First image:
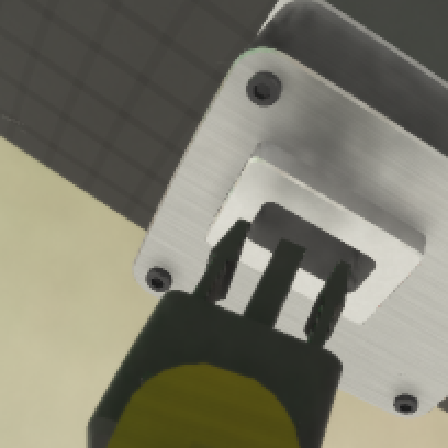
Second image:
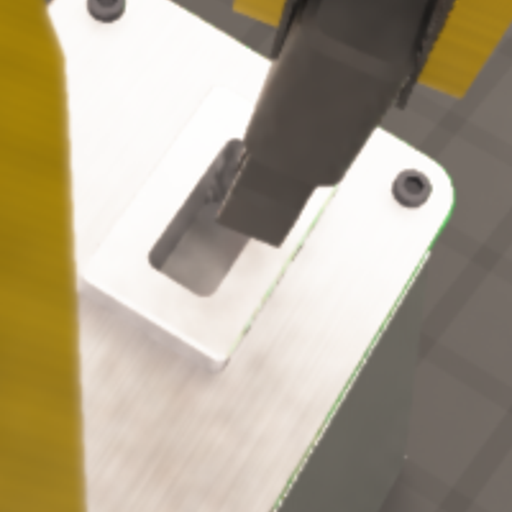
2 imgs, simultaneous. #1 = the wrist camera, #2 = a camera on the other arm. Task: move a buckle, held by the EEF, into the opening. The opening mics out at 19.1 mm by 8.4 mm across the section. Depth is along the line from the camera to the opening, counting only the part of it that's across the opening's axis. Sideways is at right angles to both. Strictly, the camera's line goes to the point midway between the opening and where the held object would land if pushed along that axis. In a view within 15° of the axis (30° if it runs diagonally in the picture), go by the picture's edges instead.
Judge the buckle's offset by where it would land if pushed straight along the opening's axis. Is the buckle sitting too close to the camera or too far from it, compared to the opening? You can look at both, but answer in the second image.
Too far
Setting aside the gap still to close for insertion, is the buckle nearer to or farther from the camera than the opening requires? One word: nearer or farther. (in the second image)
farther
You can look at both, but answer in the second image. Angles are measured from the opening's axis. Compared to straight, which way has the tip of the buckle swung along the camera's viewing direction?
Toward the camera
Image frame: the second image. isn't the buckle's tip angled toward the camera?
yes
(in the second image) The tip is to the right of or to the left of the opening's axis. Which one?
Right
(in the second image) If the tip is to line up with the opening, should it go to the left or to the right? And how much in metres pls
Left, 0.0034 m
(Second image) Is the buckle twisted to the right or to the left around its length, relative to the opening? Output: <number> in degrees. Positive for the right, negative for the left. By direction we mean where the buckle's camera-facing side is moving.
12
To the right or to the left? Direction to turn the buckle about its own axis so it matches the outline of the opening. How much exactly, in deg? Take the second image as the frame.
Left, 12 degrees
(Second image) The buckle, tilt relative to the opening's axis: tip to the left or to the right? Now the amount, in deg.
Left, 4 degrees
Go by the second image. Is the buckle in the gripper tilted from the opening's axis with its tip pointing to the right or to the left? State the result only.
Left
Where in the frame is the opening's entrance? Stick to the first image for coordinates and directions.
(310, 249)
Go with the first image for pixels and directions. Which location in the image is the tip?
(287, 261)
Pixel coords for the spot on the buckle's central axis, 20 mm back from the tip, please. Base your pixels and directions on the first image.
(240, 364)
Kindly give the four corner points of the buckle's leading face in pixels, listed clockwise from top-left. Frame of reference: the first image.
(238, 217), (351, 264), (333, 303), (226, 259)
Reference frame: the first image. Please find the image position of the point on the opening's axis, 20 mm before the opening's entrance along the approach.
(279, 349)
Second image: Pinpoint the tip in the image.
(270, 173)
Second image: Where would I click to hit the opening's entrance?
(220, 215)
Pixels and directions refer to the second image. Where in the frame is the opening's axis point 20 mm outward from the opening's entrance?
(251, 129)
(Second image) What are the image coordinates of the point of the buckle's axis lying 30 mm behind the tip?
(360, 12)
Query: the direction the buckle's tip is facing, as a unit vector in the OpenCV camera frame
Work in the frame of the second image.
[-0.27, 0.41, 0.87]
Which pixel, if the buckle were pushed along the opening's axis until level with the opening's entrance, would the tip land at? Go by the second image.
(257, 205)
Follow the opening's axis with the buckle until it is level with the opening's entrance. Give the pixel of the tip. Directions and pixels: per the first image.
(300, 225)
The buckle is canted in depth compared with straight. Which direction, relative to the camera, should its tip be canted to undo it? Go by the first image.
Toward the camera
